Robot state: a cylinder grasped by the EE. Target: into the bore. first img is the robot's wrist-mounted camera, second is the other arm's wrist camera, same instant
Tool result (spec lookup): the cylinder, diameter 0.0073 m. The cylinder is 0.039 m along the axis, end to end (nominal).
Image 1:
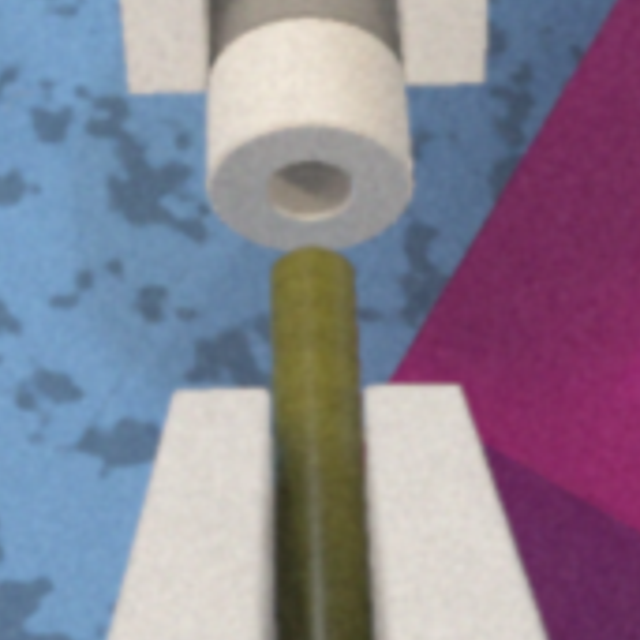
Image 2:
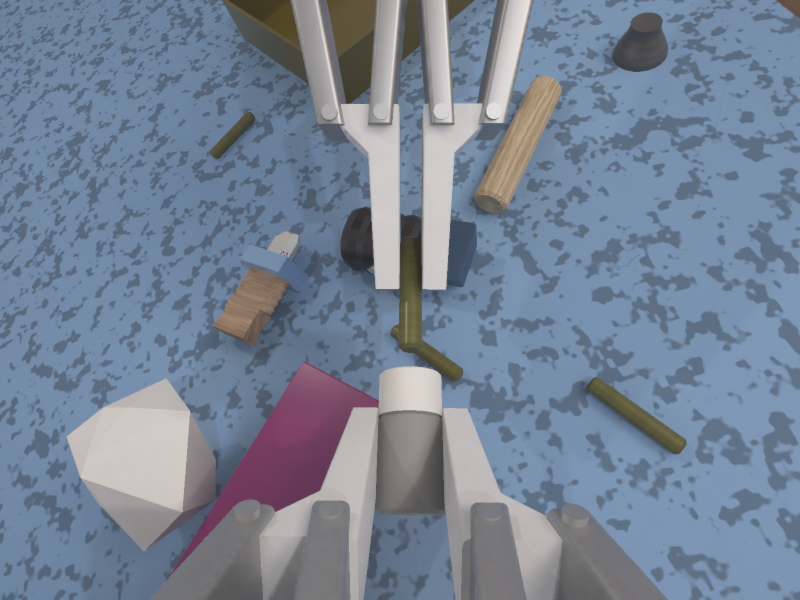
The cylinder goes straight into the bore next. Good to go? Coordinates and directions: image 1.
Yes. It's lined up and straight, so slide it straight in.

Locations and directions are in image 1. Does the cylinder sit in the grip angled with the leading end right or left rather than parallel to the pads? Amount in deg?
0°
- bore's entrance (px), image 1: (309, 191)
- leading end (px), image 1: (312, 264)
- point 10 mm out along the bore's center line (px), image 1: (312, 283)
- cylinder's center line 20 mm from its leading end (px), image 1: (319, 473)
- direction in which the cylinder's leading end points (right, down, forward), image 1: [0.01, -0.69, 0.73]
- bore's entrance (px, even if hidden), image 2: (410, 375)
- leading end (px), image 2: (410, 350)
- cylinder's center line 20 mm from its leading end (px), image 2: (410, 291)
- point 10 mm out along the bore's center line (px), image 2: (410, 343)
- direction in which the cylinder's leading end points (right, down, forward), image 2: [-0.01, 0.90, -0.44]
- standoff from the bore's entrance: 8.0 mm
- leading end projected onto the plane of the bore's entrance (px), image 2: (410, 375)
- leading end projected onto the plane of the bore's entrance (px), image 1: (309, 191)
